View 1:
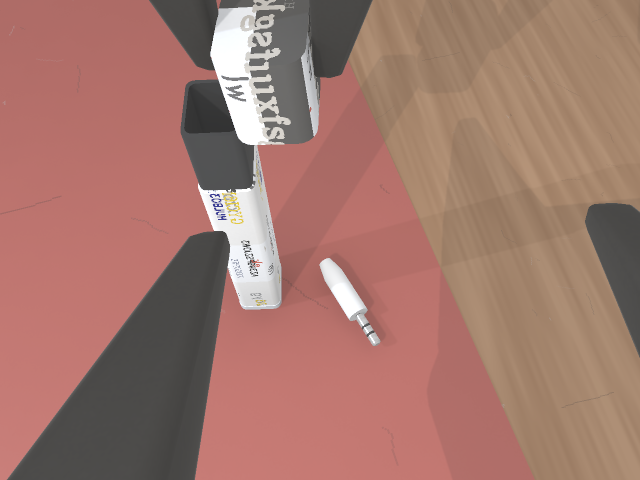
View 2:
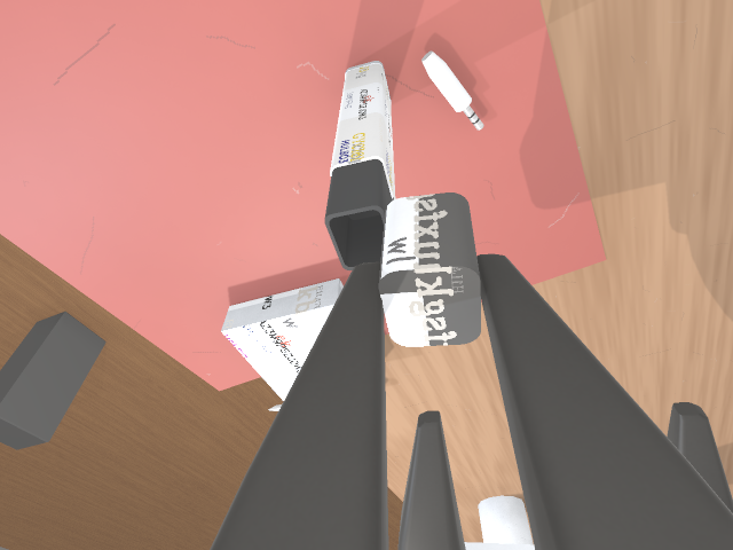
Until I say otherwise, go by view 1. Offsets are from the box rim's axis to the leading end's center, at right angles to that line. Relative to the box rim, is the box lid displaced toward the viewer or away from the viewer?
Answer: Toward the viewer

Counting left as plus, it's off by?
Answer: -17 mm

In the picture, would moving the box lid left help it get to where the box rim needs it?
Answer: Yes

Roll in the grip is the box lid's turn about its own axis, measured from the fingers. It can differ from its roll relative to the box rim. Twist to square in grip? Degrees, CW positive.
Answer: +4°

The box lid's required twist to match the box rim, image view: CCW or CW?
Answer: CCW

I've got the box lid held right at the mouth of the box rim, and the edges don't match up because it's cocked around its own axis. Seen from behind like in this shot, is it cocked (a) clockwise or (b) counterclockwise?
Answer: a

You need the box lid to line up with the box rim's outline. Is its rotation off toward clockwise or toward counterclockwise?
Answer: It's off toward clockwise.

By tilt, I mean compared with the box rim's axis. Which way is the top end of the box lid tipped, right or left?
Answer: It's tipped left.
